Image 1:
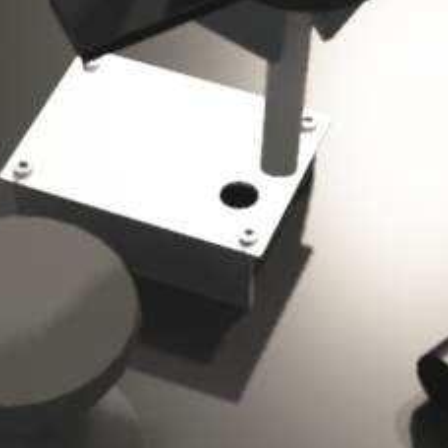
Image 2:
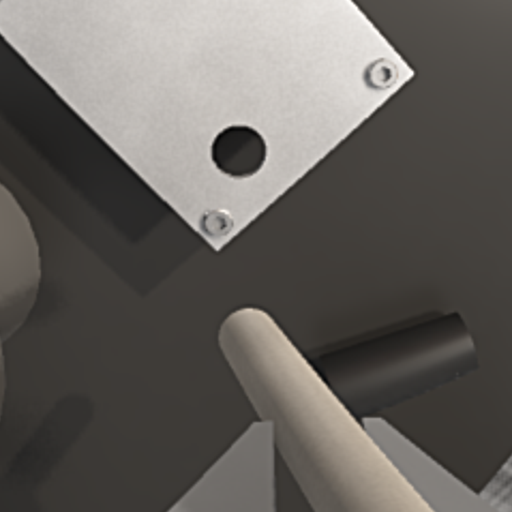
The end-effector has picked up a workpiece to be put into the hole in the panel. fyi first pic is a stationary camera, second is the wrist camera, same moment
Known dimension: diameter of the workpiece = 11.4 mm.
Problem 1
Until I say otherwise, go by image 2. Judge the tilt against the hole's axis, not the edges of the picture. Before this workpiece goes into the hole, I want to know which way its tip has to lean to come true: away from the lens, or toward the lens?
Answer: Toward the lens
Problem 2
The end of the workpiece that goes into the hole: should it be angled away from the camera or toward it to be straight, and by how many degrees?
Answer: Toward the camera, 8°
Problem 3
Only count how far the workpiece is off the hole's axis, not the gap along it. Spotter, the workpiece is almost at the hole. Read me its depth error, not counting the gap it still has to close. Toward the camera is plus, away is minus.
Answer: -25.8 mm
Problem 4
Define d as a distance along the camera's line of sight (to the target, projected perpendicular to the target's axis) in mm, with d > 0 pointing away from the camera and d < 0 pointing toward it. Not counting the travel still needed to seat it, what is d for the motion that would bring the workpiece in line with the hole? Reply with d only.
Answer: -25.8
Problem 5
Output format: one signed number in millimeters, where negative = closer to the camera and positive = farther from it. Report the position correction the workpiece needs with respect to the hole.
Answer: -25.8
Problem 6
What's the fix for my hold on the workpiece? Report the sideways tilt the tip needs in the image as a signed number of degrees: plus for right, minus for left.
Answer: 10°
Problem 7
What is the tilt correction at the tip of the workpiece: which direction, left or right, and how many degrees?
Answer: Right, 10°
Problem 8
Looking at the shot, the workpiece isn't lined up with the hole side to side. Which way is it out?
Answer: Left
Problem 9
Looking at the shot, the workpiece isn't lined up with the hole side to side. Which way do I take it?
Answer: Right
